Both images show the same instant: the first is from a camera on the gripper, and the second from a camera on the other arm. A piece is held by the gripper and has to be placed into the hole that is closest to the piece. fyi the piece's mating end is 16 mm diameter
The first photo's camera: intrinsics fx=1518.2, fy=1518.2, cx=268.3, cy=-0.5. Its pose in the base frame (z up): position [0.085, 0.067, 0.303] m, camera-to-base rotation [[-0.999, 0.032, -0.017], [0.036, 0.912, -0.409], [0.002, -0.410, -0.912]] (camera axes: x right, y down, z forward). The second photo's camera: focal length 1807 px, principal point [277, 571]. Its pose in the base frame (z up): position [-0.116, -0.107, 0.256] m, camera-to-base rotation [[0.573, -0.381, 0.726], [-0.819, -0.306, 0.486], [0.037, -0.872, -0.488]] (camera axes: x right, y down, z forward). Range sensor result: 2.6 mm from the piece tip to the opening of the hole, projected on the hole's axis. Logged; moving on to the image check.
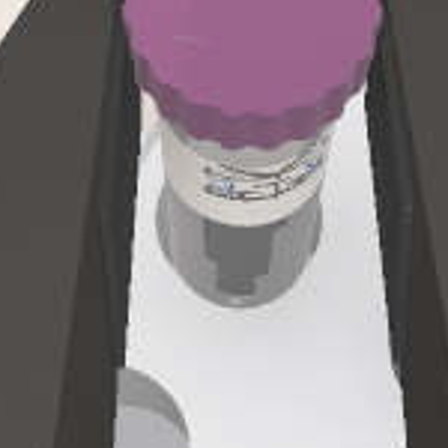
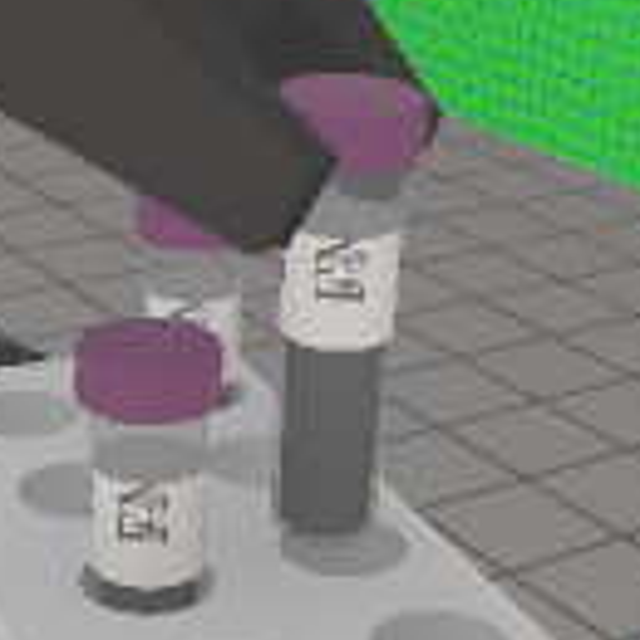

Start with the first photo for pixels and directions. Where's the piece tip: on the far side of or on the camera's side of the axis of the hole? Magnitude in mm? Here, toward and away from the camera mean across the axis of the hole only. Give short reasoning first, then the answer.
The first photo: tip at [240, 242], hole at [239, 217]
The second photo: tip at [323, 522], hole at [343, 545]
Let g be the gap along the axis, d the offset away from the first photo's camera, and s the offset to the right in the first photo
s ≈ 0.0 mm
In the first photo it looks -2.8 mm out along the axis: 0.28 g + 0.96 d = -2.8
In the second photo it looks 3.2 mm out along the axis: 0.88 g - 0.24 d - 0.41 s = 3.2
Solving: g = 2.6 mm, d = -3.7 mm
Final answer: 3.7 mm to the camera's side

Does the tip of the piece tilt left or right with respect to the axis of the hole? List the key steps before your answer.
Tip at [240, 242]
50 mm back along its center line: [248, 71]
If it were straight, that would be at [231, 87]
The difference has a component of 18.3 px right
At about 11.72 px/mm, that's 18.3 / 11.72 = 1.6 mm
Its back end leans asin(1.6 / 50) = 2° that way, so its tip points left
Final answer: left

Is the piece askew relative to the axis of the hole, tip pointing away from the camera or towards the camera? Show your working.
Tip at [240, 242]
50 mm back along its center line: [248, 71]
If it were straight, that would be at [231, 87]
The difference has a component of 14.3 px away from the camera
At about 10.94 px/mm, that's 14.3 / 10.94 = 1.3 mm
Its back end leans asin(1.3 / 50) = 1° that way, so its tip points towards the camera
Final answer: towards
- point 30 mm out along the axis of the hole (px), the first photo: [234, 133]
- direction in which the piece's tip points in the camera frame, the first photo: [-0.03, 0.44, 0.90]
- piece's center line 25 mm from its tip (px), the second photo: [332, 371]
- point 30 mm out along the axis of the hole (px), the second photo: [354, 359]
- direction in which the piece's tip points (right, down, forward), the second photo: [-0.04, 0.85, 0.52]
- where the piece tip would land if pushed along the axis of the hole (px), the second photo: [322, 537]
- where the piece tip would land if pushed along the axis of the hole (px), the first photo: [240, 248]

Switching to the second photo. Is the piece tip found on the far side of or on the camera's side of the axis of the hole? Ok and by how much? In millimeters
1.9 mm to the far side

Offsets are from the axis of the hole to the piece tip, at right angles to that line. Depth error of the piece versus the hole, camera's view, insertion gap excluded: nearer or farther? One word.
farther

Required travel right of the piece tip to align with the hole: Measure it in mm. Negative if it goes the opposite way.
3.2

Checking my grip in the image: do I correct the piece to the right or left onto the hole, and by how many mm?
Right, 3.2 mm
